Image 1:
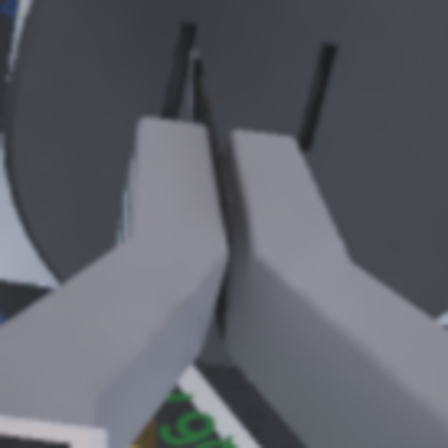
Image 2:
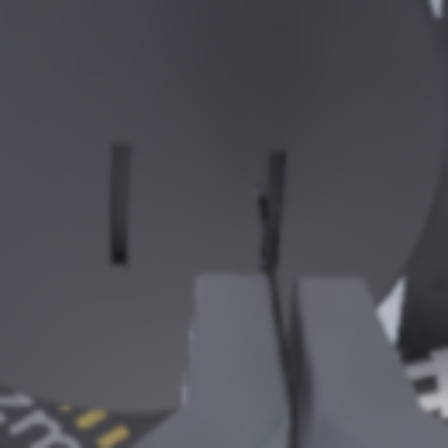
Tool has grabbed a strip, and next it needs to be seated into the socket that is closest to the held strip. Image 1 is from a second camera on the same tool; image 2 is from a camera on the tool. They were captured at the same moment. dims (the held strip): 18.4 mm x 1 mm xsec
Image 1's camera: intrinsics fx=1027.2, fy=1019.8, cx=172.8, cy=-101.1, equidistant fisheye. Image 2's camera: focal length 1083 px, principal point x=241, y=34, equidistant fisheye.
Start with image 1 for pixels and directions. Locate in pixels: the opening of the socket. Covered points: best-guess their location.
x=177, y=80

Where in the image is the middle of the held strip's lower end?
x=192, y=106

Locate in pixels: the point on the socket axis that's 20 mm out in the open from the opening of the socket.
x=186, y=138

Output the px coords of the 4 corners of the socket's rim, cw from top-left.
x=182, y=22, x=197, y=25, x=173, y=136, x=159, y=134

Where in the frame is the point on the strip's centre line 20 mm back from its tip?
x=204, y=166

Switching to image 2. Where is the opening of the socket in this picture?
x=273, y=212

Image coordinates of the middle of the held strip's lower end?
x=265, y=240

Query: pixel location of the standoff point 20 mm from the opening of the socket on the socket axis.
x=284, y=278

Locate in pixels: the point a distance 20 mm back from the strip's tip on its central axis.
x=276, y=317

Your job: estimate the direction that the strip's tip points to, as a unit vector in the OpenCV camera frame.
[-0.05, -0.31, 0.95]

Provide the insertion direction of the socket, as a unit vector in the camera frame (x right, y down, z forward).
[-0.05, -0.28, 0.96]

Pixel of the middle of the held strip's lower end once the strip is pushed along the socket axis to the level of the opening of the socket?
x=261, y=212

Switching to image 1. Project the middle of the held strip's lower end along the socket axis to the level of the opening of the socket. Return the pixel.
x=188, y=81

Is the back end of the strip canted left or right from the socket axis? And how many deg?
0.6° right

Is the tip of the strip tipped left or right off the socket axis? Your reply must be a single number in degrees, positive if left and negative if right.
0.6

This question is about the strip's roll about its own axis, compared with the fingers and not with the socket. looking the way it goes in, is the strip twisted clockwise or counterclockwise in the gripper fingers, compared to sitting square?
counterclockwise

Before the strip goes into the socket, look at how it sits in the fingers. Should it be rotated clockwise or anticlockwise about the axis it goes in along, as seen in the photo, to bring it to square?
It should be rotated clockwise.

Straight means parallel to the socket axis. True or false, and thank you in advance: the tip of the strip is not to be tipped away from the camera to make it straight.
True

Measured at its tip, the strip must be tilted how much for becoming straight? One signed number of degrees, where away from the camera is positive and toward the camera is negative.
-1.7°

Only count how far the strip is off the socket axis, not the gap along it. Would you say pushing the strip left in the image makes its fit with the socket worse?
No

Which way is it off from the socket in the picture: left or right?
Right

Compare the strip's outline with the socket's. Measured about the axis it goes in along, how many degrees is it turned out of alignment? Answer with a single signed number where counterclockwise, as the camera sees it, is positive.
+9.1 degrees

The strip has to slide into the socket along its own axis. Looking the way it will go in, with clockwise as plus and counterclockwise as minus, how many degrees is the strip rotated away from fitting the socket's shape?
-9.1°

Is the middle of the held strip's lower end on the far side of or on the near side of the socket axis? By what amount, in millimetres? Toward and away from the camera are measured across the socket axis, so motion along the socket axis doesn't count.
0 mm

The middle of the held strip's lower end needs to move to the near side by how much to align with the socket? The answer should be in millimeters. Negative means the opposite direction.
0
